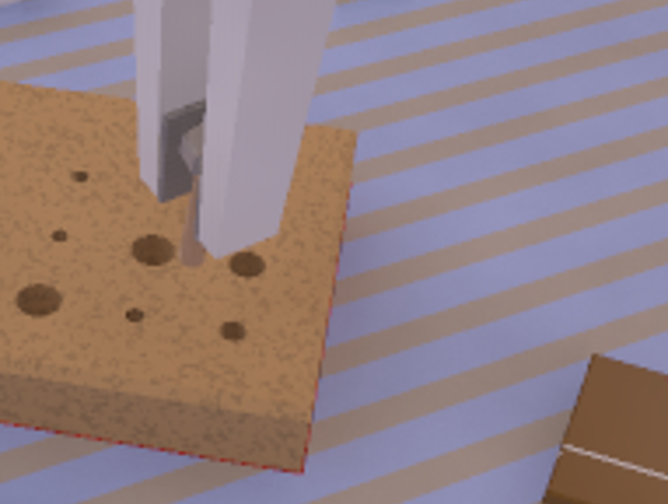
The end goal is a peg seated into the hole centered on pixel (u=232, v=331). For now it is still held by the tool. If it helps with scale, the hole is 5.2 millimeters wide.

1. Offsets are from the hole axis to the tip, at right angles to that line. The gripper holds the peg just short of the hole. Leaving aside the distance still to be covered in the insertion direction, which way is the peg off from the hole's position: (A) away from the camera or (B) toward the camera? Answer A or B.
A
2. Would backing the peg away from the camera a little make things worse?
Yes
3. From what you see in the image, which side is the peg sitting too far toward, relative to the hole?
The left
